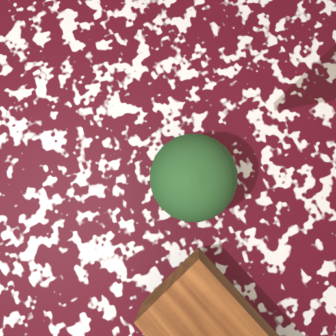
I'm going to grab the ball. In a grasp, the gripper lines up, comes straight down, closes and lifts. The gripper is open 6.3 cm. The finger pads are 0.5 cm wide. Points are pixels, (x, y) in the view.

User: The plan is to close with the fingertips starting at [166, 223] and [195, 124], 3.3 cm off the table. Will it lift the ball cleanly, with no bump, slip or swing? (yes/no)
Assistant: yes
